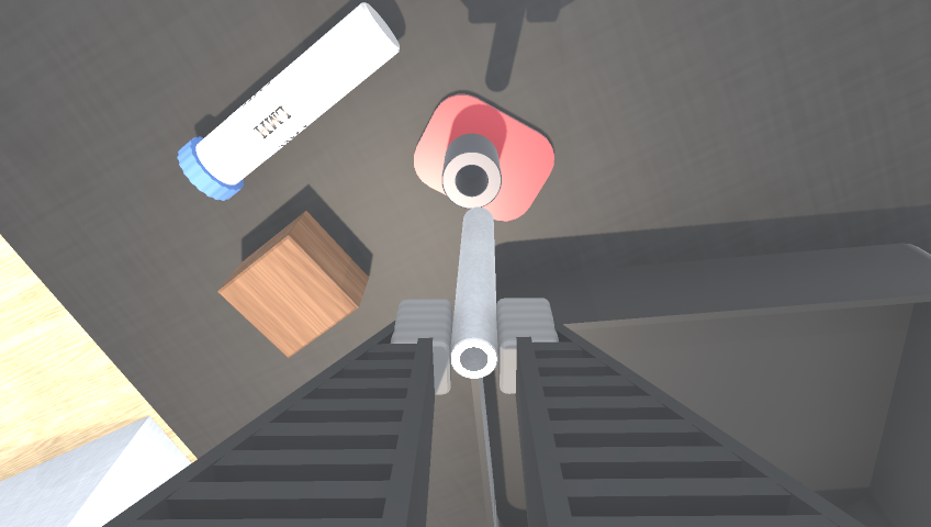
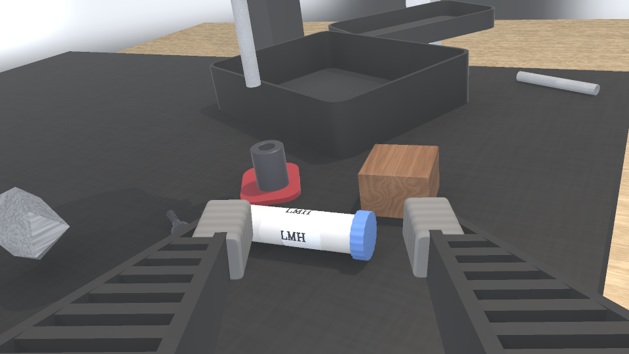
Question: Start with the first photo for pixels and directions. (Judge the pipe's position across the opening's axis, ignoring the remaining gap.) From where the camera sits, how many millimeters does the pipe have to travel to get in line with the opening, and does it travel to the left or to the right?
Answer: 1.6 mm, to the left
